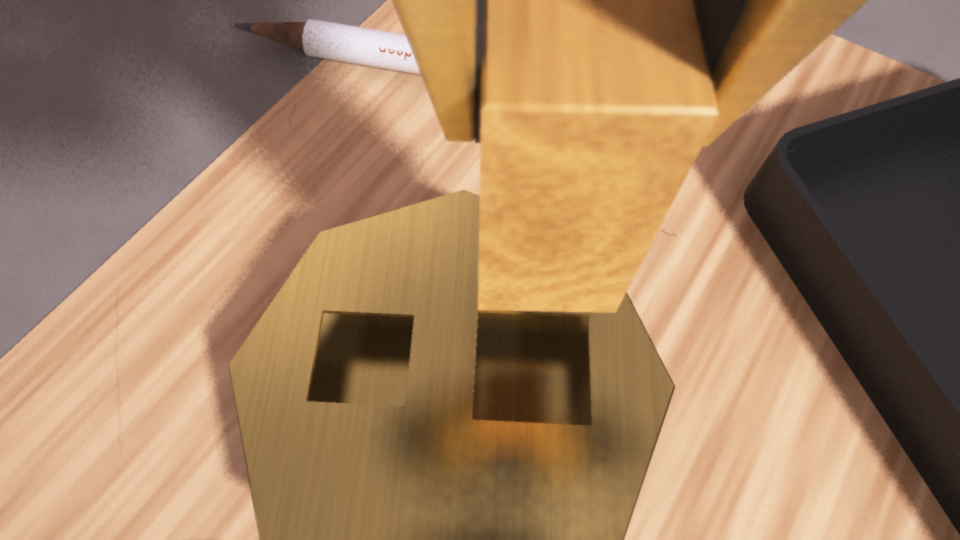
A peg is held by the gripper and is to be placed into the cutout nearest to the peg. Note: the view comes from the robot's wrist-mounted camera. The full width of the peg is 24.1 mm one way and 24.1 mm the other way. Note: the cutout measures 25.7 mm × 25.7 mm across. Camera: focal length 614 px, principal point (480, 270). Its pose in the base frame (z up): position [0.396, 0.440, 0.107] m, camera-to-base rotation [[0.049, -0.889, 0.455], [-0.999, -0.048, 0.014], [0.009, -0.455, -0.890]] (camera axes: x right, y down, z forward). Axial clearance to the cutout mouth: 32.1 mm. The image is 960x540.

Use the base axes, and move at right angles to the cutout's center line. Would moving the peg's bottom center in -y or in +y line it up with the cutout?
-y
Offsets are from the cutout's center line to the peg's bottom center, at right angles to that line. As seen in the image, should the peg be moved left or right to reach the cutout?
Right
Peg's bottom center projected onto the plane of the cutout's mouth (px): (530, 319)
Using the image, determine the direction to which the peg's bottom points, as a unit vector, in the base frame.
[0.00, 0.00, -1.00]
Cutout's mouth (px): (532, 365)
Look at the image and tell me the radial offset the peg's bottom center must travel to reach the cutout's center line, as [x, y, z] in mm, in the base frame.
[-11.0, -0.7, 0.0]
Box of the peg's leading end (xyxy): [481, 199, 611, 311]
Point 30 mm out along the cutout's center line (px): (546, 312)
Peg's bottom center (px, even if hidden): (544, 252)
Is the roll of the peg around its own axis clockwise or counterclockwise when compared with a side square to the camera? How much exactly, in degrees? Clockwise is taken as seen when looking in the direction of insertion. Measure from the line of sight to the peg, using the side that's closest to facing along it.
Counterclockwise, 12°
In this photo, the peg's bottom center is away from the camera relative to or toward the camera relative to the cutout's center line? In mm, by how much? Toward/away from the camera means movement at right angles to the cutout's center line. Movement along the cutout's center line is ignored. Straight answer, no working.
Away, 10.7 mm
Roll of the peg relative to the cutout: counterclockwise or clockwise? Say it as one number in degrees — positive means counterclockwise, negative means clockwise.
+2
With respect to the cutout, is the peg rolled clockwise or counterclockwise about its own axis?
Counterclockwise
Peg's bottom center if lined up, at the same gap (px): (548, 307)
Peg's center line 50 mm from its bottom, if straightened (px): (589, 38)
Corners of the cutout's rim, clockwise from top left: (478, 309), (588, 314), (592, 425), (472, 419)
